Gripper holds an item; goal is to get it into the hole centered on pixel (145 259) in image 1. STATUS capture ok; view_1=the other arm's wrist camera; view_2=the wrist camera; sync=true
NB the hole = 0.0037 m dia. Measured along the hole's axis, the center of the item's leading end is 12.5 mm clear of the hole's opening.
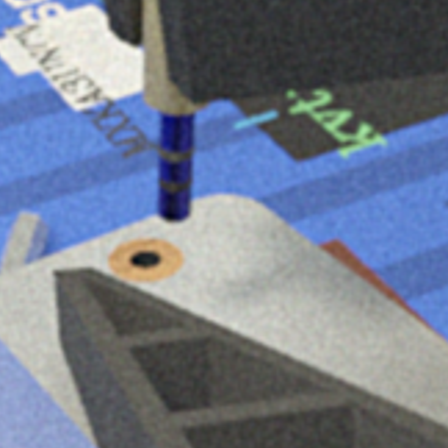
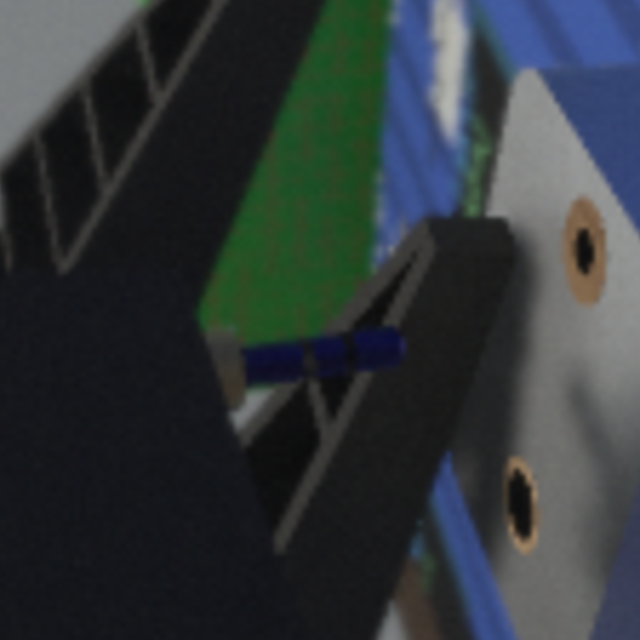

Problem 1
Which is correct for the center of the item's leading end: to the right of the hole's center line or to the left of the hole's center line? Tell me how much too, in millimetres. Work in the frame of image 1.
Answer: 3 mm right
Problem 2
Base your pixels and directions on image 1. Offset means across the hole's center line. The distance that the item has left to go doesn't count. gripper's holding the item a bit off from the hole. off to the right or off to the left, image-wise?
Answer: to the right
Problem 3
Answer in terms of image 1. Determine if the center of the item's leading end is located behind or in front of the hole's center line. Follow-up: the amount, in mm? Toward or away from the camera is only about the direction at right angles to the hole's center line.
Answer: 10 mm in front
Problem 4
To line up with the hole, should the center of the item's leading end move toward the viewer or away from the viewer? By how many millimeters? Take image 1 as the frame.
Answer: 10 mm away
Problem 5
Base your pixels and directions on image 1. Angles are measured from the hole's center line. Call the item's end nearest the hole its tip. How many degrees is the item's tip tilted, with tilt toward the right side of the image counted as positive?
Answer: -4°
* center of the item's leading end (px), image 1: (173, 217)
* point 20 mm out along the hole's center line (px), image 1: (136, 103)
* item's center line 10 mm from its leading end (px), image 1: (176, 132)
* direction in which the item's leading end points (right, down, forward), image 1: [0.06, 0.84, 0.53]
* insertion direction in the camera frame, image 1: [0.12, 0.85, 0.52]
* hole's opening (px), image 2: (584, 251)
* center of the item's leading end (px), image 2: (401, 345)
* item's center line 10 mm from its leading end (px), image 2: (283, 361)
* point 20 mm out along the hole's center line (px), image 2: (332, 269)
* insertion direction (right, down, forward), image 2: [1.00, -0.07, 0.07]
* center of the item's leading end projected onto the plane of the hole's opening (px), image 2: (548, 334)
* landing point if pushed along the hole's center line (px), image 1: (178, 316)
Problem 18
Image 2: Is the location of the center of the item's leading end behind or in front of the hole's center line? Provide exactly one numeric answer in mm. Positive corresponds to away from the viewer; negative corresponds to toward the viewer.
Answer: 9
